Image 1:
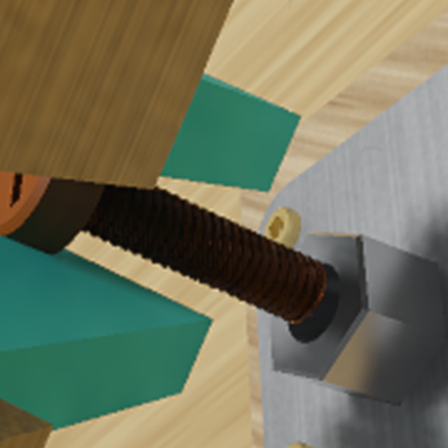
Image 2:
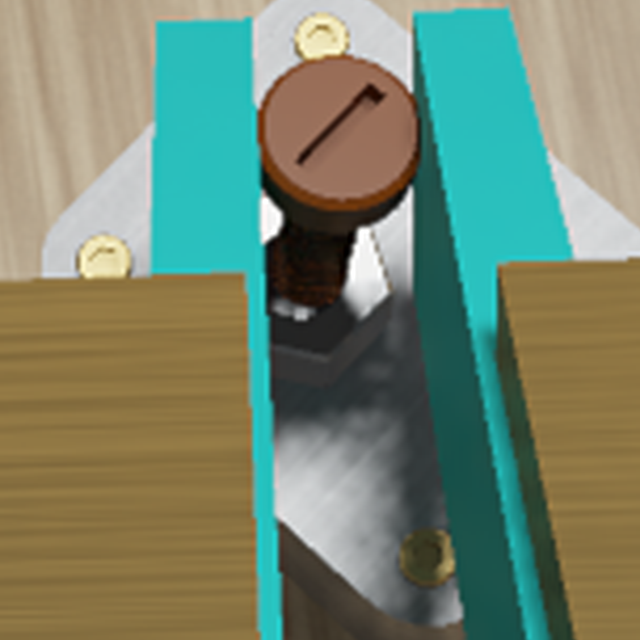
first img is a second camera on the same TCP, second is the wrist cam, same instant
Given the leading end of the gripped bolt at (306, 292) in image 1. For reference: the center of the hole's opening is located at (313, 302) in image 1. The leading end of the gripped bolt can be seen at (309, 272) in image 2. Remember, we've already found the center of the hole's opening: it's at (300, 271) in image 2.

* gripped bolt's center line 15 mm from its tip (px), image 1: (160, 227)
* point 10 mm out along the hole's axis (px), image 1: (219, 270)
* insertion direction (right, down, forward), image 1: [0.79, 0.27, 0.56]
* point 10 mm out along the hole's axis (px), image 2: (301, 235)
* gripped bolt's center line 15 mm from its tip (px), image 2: (325, 200)
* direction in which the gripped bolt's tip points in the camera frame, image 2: [0.00, 0.36, 0.93]
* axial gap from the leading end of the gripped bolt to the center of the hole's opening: 1.4 mm
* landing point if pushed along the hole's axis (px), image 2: (309, 277)
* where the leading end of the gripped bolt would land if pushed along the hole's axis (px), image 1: (319, 297)
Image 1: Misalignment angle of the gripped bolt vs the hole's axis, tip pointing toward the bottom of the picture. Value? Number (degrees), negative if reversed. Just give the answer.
4
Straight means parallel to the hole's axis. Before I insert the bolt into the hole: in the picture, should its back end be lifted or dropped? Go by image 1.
Dropped
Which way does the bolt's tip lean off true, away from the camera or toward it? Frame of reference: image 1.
Toward
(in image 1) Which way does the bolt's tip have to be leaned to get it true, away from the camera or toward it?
Away
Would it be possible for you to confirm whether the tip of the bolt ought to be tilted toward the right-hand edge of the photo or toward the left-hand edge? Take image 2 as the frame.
It ought to be tilted toward the right-hand edge.
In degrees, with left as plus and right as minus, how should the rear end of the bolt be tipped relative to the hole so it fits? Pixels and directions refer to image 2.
+3°
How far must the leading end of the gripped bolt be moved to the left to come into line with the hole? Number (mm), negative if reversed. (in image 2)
0.7
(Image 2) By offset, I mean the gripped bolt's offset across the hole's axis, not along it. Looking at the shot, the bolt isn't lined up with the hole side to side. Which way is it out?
Right
